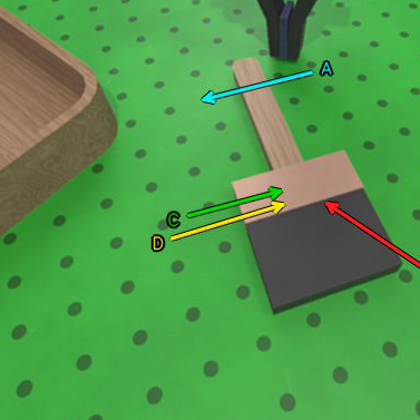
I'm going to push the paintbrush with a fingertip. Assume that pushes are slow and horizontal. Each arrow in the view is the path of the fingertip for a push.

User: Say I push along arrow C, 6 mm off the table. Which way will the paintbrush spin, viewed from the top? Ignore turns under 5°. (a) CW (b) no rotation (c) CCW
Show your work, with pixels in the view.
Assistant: The push goes from (188, 215) to (280, 191).
In the view, it goes mostly right.
The center of mass is at (294, 185).
The push's line passes through the center of mass.
Pushing right, through the center of mass, slides it with almost no turn.
Answer: b
